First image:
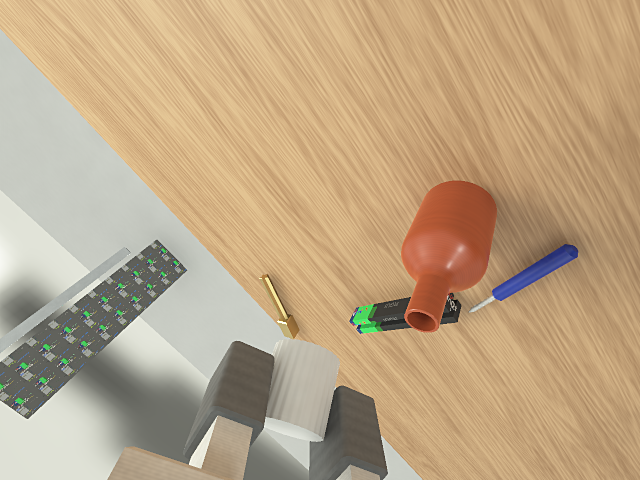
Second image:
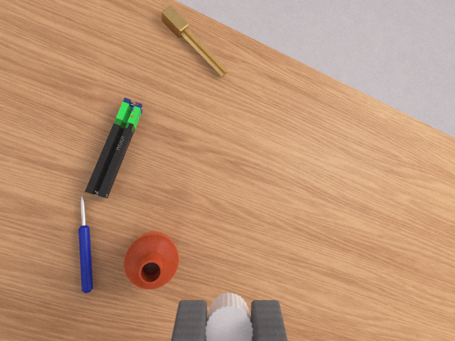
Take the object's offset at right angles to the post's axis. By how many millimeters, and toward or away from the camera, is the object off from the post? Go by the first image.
21.6 mm toward the camera.
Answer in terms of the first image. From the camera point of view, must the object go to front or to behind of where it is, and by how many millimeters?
To behind, 21.6 mm
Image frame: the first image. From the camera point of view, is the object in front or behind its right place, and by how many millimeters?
In front, 21.6 mm
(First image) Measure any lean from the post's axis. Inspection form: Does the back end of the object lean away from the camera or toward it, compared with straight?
The back end leans 6° away from the camera.
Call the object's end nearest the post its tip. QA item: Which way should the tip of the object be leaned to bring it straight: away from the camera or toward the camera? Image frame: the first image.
The tip should be leaned 6° away from the camera.
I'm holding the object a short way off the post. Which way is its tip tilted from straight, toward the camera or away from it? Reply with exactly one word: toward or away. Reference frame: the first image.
toward
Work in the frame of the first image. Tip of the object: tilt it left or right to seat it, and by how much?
Right by 13°
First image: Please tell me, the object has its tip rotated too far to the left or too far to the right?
Too far to the left.
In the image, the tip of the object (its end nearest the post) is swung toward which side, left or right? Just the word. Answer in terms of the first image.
left
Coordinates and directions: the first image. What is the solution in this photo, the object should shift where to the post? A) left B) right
B
